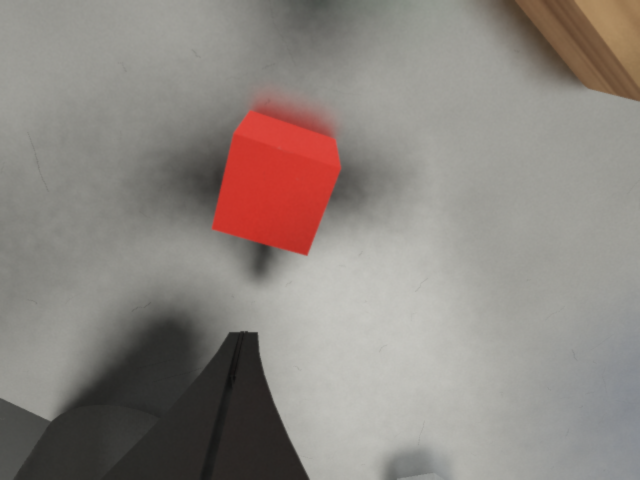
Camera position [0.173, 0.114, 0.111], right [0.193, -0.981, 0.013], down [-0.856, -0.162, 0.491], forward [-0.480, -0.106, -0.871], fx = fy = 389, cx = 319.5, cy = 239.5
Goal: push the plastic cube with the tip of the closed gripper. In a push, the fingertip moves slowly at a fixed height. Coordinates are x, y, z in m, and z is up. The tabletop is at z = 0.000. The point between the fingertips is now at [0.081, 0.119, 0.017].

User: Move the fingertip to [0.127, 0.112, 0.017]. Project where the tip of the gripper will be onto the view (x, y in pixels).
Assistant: [289, 215]

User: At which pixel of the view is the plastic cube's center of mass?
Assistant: [277, 181]

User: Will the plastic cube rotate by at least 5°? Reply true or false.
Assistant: true
